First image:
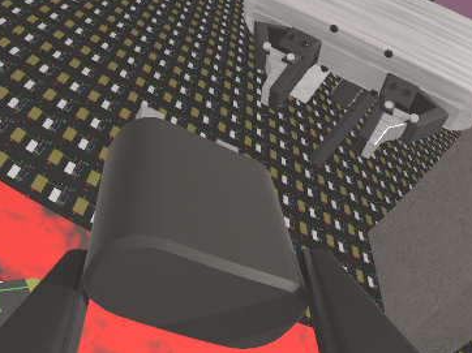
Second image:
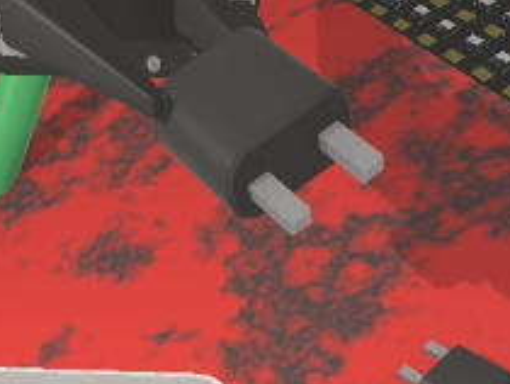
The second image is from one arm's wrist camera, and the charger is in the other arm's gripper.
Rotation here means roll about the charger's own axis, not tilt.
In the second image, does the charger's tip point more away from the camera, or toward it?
Toward
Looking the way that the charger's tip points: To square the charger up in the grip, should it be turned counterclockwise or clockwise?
Counterclockwise
